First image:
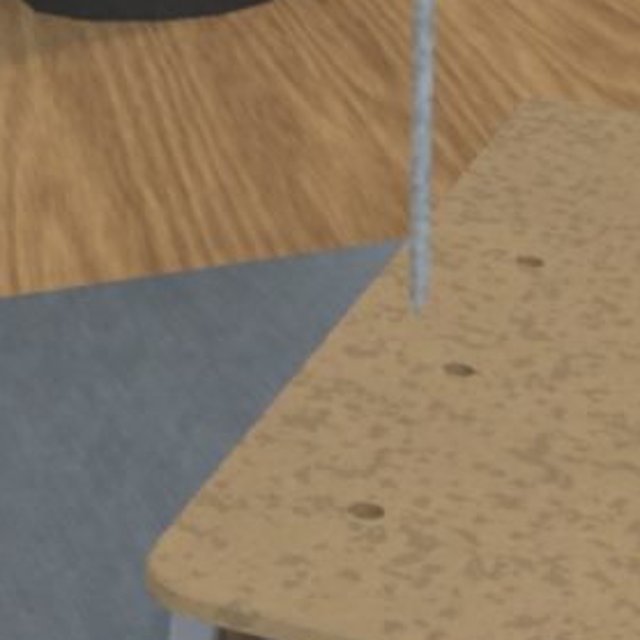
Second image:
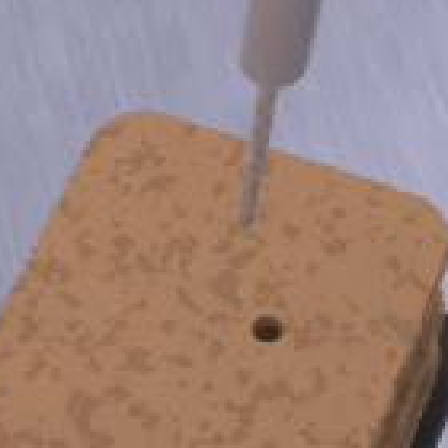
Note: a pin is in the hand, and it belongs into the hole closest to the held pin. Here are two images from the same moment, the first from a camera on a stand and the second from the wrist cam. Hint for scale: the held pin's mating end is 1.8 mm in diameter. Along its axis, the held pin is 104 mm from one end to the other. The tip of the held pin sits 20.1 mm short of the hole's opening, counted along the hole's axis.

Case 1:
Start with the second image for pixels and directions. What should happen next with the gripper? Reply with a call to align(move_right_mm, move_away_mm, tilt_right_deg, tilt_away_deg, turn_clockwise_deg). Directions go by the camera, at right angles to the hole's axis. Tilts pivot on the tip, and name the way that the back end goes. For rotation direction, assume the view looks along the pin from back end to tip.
align(2.0, -1.1, -5, 10, 0)
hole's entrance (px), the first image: x=366, y=510
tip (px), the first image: x=417, y=318
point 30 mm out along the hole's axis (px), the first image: x=407, y=206
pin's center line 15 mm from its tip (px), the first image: x=420, y=148
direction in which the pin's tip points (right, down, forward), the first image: [-0.01, 0.93, 0.36]
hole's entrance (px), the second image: x=267, y=328
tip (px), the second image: x=243, y=227
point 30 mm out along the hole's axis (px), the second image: x=261, y=185
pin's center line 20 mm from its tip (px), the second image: x=256, y=151
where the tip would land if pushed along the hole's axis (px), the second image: x=248, y=320
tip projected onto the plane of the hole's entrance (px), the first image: x=389, y=517
